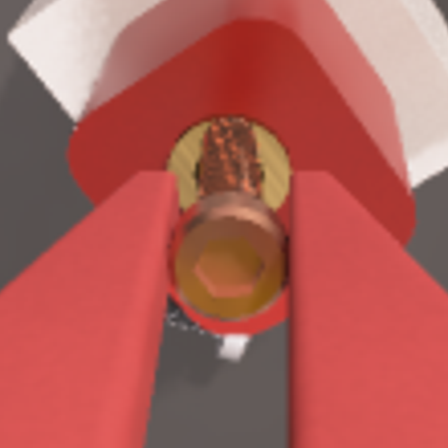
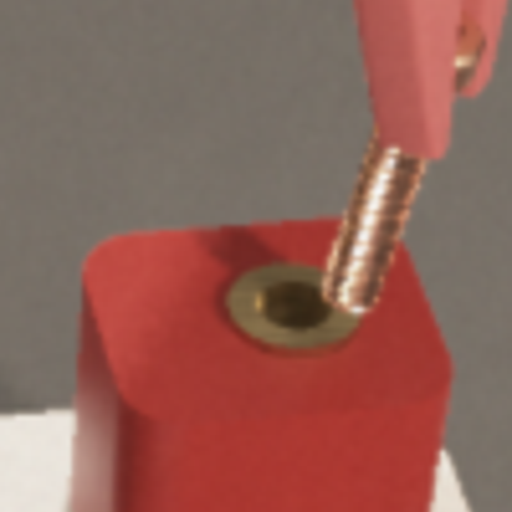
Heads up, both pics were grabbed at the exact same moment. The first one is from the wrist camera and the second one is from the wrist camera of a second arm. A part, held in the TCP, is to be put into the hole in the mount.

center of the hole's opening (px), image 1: [229, 175]
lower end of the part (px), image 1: [229, 143]
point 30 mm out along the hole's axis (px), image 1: [206, 369]
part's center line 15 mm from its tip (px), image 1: [229, 195]
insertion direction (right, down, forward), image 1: [0.00, -0.50, 0.87]
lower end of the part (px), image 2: [349, 293]
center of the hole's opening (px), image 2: [294, 305]
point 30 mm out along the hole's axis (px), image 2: [327, 10]
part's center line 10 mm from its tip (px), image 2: [378, 209]
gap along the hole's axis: 3.2 mm
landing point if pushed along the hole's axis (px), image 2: [345, 323]
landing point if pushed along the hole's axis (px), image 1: [231, 128]

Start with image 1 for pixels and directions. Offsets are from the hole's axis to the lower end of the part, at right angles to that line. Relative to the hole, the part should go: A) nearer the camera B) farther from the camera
B

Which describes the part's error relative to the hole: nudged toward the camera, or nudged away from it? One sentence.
It's nudged toward the camera.

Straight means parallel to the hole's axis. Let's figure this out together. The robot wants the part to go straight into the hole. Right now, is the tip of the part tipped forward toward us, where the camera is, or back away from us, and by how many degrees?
Back away from us, 10.1 degrees.

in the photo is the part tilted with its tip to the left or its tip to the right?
left

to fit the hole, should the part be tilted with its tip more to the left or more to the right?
right

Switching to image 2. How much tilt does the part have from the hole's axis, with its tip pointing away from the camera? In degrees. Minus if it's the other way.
5.8

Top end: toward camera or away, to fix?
away

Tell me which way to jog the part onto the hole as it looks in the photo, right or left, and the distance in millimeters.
Left, 4.5 millimeters

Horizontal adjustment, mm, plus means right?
-4.5 mm
